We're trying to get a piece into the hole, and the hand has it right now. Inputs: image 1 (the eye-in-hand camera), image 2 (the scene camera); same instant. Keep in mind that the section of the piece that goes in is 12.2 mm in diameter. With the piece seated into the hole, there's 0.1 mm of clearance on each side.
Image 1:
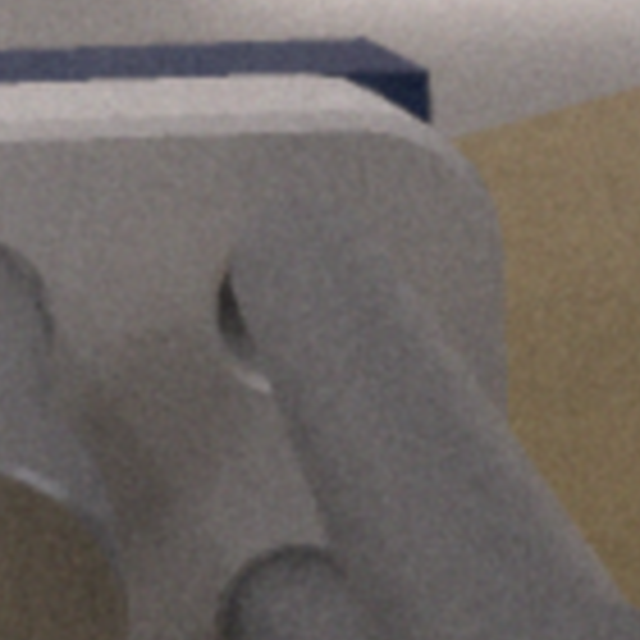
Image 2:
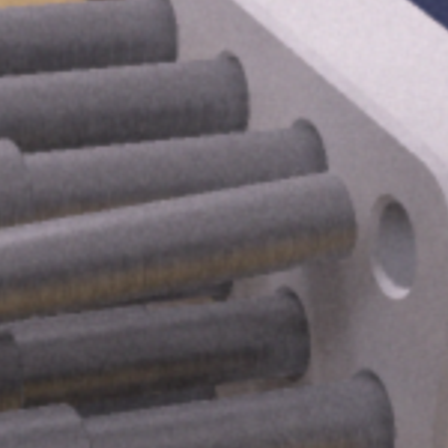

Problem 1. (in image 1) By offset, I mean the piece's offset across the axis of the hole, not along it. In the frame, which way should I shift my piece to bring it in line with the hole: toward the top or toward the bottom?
bottom

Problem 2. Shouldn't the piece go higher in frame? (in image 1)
No

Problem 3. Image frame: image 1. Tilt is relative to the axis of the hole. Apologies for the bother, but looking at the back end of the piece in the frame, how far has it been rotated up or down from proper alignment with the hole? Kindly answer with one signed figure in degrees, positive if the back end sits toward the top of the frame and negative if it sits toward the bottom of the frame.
-4°

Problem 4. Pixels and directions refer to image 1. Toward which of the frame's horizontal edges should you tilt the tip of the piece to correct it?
Toward the bottom edge

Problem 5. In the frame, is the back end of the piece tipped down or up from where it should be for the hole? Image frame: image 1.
down
